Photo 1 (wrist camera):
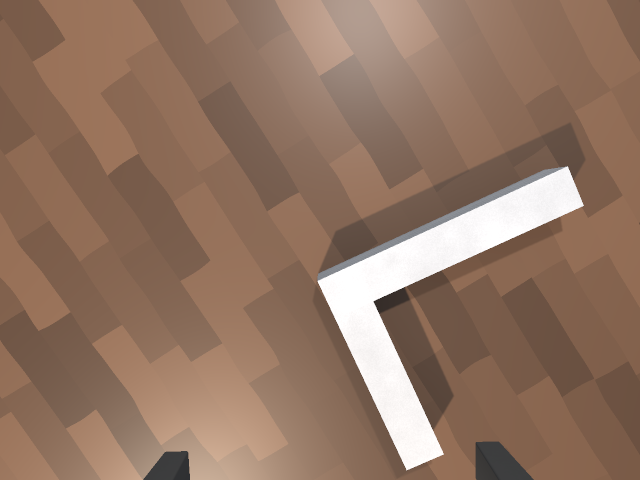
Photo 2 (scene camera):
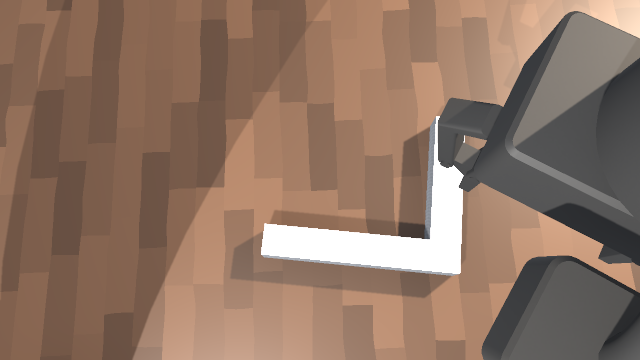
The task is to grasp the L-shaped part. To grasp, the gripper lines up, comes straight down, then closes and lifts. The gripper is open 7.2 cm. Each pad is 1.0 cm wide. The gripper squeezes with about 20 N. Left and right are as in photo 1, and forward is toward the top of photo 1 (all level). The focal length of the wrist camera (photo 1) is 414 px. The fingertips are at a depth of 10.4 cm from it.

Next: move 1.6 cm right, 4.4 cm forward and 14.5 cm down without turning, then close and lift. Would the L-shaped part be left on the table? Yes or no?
Yes

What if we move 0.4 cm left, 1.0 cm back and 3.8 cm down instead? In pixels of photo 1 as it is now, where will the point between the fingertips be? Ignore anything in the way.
(317, 422)

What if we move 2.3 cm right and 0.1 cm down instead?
(422, 463)
